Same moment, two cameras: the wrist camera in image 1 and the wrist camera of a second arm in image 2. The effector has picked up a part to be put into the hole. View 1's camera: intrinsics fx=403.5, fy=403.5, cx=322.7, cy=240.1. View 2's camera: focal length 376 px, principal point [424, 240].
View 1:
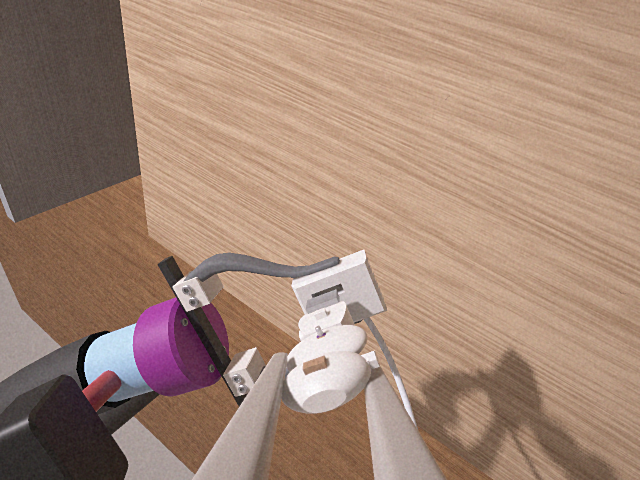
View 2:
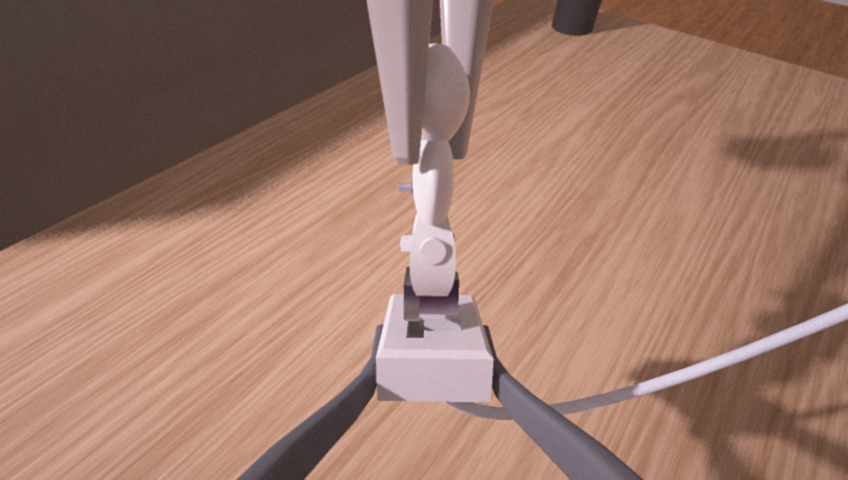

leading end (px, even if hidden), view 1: [327, 307]
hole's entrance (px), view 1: [332, 302]
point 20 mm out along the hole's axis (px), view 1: [332, 320]
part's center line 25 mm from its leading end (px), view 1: [326, 330]
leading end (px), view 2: [431, 309]
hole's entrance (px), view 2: [434, 324]
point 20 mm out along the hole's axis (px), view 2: [435, 266]
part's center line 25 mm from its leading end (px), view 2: [432, 233]
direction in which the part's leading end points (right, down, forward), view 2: [-0.01, 0.96, 0.26]
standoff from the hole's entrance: 6.3 mm
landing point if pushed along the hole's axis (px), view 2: [430, 327]
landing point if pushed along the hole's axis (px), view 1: [327, 302]
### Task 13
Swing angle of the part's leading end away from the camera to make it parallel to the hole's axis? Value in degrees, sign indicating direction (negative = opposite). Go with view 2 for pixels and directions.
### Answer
0
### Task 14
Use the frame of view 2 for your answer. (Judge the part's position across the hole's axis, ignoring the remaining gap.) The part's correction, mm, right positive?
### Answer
1.1 mm
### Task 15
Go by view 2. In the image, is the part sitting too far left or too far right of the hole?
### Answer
Left
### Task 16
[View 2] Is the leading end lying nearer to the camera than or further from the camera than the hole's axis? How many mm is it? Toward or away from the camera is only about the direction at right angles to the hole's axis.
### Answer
nearer, 2.1 mm
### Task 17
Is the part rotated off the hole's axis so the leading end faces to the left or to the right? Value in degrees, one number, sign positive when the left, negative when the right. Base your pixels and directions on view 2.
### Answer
0
